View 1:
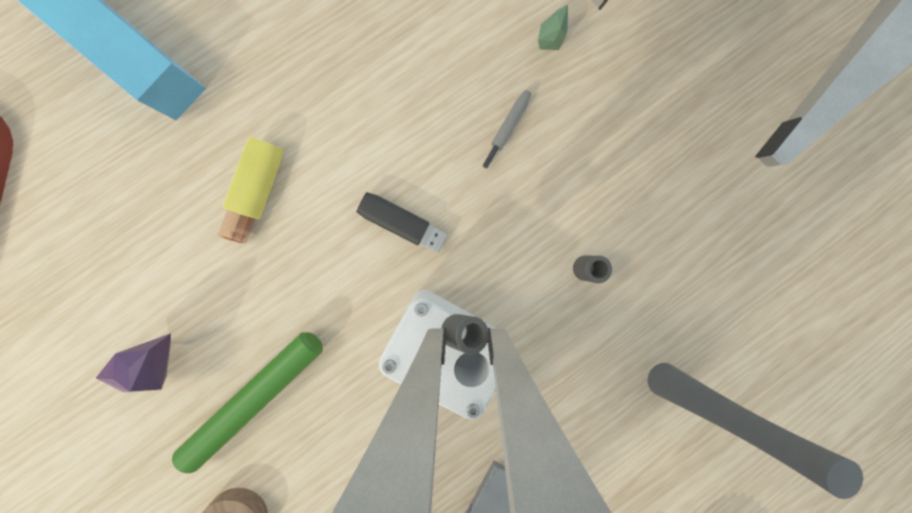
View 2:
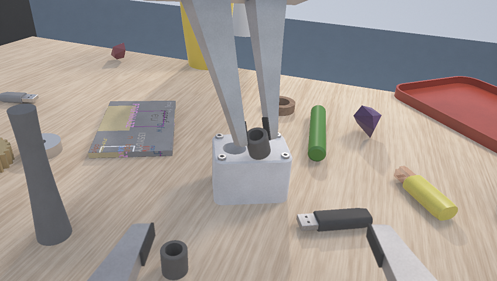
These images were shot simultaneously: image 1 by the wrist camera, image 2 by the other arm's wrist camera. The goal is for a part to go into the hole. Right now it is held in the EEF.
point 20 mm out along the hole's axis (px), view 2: (235, 123)
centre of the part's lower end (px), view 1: (456, 330)
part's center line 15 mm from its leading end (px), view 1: (471, 335)
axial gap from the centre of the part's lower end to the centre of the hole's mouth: 5.1 mm
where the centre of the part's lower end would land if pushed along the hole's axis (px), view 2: (259, 157)
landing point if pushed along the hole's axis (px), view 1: (455, 328)
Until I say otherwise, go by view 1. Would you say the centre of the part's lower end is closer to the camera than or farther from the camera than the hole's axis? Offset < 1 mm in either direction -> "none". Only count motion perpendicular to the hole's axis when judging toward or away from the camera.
closer
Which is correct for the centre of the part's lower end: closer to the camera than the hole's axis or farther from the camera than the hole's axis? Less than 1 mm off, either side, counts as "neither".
closer
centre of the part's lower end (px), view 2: (259, 151)
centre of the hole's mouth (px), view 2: (234, 148)
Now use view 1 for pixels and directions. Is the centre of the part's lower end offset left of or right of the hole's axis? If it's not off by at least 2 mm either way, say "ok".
ok
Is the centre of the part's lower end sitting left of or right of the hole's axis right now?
left
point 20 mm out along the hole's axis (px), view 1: (477, 386)
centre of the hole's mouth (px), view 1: (471, 369)
